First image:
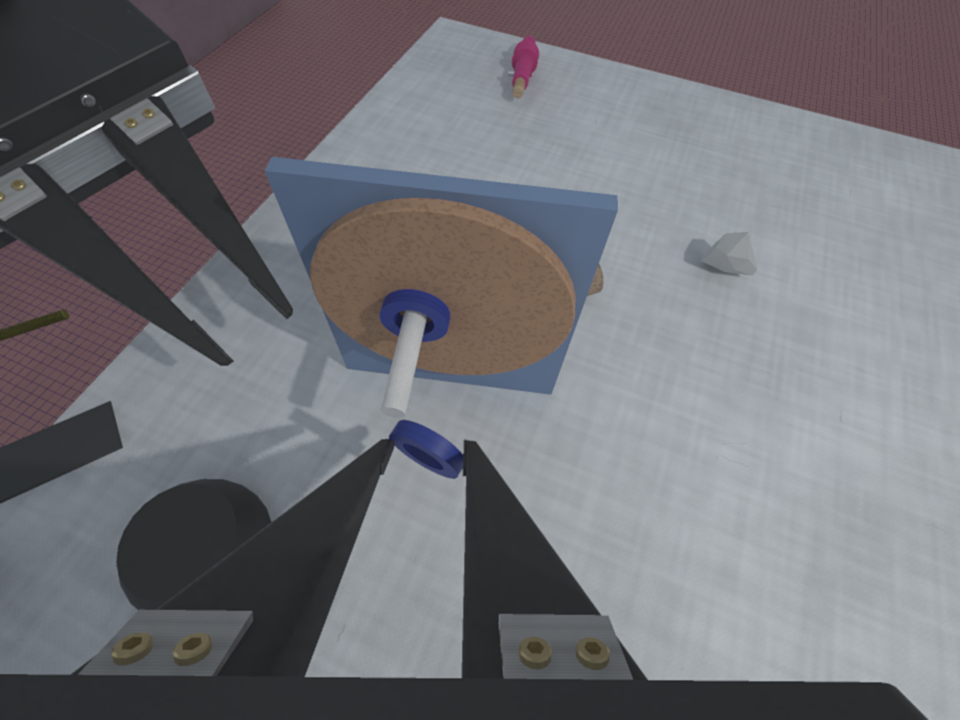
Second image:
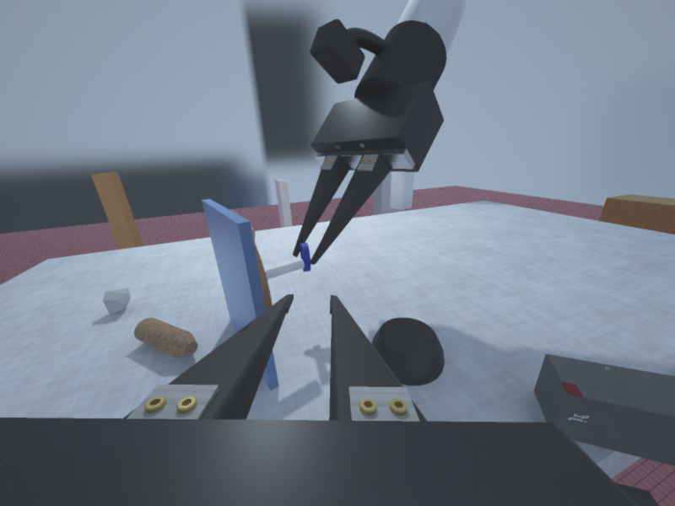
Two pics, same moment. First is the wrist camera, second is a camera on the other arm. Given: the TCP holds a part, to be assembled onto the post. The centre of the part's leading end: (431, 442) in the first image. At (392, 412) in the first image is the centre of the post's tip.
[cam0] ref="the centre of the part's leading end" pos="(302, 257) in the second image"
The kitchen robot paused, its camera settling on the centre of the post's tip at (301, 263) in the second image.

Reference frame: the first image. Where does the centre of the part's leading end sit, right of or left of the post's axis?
Right
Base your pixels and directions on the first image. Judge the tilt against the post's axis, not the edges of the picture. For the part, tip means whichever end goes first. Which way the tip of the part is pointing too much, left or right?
It points too much to the right.
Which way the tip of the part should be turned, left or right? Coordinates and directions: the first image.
It should be turned to the left.
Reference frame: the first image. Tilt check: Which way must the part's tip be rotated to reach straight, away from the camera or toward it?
The tip must be rotated 5° away from the camera.
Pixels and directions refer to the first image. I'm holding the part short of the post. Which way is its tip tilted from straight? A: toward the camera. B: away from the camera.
A
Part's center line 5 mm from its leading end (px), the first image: (424, 454)
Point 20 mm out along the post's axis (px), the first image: (379, 467)
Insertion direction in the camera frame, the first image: [0.12, -0.85, 0.50]
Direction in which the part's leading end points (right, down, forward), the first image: [0.47, -0.77, 0.43]
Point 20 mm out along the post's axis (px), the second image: (320, 257)
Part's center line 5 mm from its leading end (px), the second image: (307, 257)
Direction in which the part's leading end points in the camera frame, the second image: [-0.97, 0.11, -0.24]
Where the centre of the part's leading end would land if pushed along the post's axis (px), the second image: (294, 259)
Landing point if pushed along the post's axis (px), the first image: (436, 420)
